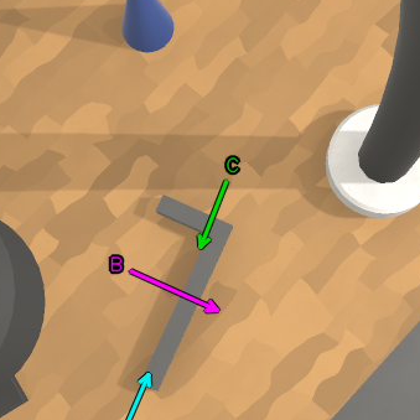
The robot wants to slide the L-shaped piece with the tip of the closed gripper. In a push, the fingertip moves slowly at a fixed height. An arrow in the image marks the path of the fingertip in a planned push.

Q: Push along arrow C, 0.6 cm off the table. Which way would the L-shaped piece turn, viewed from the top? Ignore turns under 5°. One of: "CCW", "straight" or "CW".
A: straight
